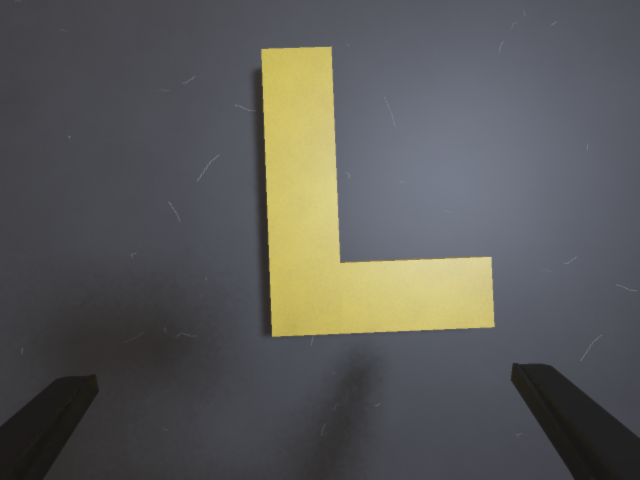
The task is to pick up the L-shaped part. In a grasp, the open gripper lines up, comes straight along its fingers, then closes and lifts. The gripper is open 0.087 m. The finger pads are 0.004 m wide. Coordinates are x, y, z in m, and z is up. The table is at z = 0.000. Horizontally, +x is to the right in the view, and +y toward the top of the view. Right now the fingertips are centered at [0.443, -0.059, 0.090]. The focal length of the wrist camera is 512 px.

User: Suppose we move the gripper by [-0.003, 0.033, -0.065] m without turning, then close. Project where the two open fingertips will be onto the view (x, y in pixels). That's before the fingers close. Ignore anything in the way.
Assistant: [169, 234] and [426, 228]

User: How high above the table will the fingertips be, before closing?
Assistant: 0.025 m

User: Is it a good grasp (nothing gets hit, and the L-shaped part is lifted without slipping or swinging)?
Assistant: No.
